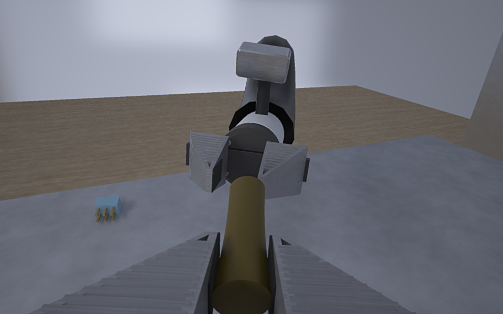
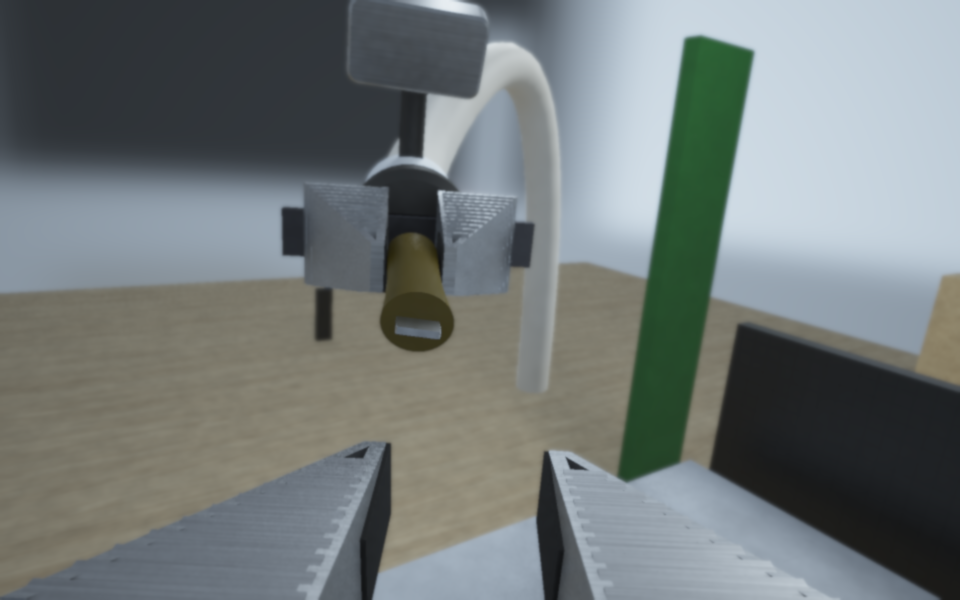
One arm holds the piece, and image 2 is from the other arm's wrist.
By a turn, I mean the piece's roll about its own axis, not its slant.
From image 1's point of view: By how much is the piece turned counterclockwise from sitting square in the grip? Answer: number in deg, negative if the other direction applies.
6
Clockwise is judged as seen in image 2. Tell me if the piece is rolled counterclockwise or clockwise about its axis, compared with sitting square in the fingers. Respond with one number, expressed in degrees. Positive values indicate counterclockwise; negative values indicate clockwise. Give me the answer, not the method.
-6
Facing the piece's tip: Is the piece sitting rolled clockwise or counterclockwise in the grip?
clockwise
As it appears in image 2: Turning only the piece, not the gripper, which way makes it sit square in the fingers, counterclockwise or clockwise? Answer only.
counterclockwise
